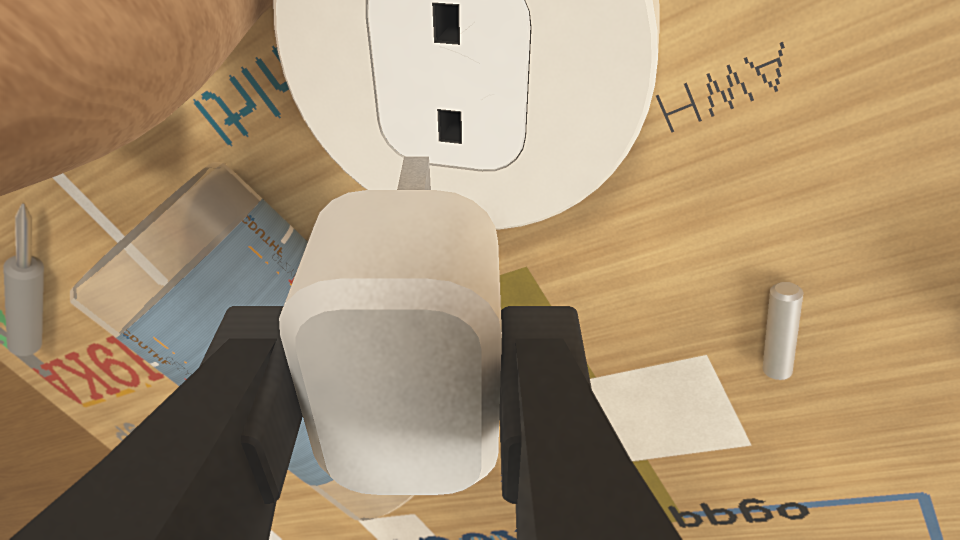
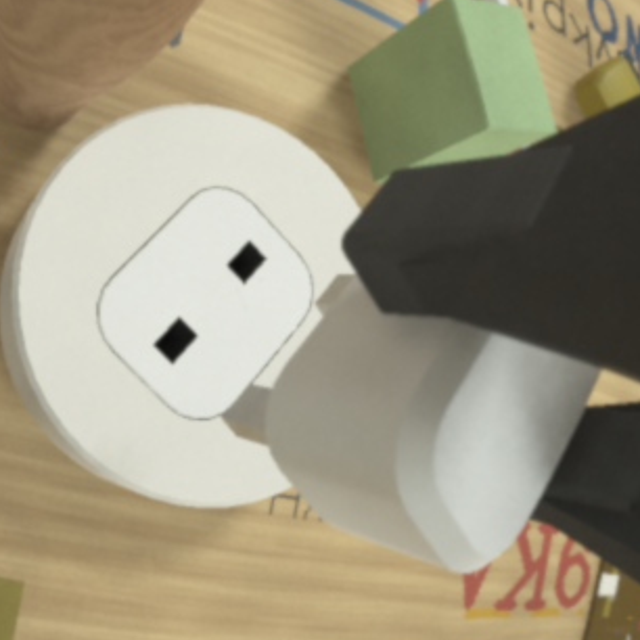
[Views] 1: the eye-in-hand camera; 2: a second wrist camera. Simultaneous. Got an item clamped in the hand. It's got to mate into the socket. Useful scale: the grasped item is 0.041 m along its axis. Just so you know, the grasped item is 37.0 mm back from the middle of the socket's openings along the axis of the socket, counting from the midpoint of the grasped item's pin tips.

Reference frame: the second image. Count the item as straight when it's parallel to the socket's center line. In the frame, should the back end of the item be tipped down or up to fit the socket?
up

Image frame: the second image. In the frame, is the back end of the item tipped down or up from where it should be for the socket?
down

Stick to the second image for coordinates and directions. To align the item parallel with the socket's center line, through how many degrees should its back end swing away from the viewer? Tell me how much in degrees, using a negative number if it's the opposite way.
-8

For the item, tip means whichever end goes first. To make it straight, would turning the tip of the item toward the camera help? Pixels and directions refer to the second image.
No

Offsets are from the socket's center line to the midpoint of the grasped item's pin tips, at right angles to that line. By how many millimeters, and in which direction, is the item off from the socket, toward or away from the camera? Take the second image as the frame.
7.5 mm toward the camera

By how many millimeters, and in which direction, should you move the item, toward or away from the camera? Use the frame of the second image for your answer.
7.5 mm away from the camera

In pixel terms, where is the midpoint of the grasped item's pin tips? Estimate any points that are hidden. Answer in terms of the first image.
(421, 228)

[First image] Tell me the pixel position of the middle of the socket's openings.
(448, 78)

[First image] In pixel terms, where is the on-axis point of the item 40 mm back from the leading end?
(397, 410)

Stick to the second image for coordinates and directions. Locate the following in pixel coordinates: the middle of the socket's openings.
(212, 300)

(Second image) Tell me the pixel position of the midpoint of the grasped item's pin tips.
(287, 351)

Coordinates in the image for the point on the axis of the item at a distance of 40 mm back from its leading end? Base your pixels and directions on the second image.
(534, 382)

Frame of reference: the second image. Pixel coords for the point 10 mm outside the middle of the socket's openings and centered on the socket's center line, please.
(234, 292)

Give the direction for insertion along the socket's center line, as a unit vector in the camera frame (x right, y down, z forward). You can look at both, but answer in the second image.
[-0.36, 0.17, 0.92]

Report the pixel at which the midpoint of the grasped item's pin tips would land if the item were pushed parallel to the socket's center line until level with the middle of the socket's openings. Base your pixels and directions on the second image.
(191, 365)

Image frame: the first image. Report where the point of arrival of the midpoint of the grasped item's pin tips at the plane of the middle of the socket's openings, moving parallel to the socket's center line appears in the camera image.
(473, 134)
